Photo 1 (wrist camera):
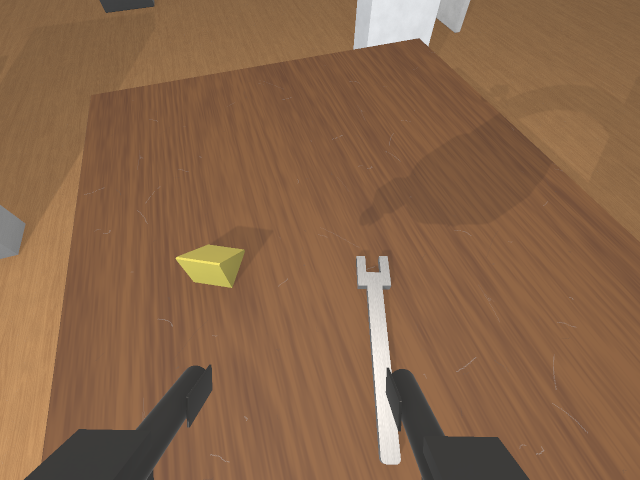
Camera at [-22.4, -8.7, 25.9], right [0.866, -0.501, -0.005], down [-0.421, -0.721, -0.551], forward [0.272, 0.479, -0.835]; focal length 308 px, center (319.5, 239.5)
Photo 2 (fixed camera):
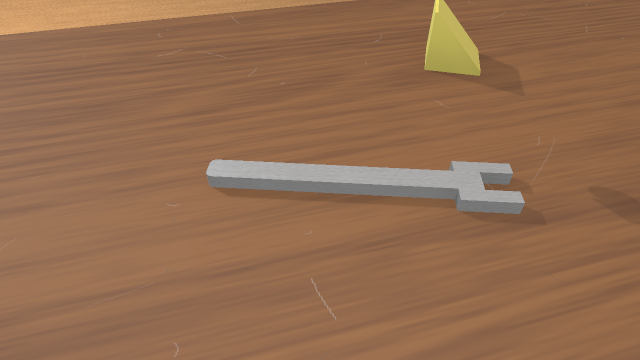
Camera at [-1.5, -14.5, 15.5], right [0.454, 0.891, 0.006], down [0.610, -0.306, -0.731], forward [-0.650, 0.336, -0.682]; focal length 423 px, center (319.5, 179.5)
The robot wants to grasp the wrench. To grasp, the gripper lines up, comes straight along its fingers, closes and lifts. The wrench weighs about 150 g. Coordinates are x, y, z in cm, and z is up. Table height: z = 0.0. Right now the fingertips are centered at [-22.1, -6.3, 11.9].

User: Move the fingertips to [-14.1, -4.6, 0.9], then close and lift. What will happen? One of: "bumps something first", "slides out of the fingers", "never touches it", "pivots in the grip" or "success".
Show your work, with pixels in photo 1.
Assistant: Open fingertips: [338, 328] and [428, 330]
Their height above the table: 0.9 cm
Way in: clear.
The fingers overlap it by 0.3 cm from their tips.
Width at the pads: 1.2 cm
Once gripped, the pads press on it head-on.
Weight: about 150 g
Center of mass: [378, 333]
The pads can hold that.
Answer: success
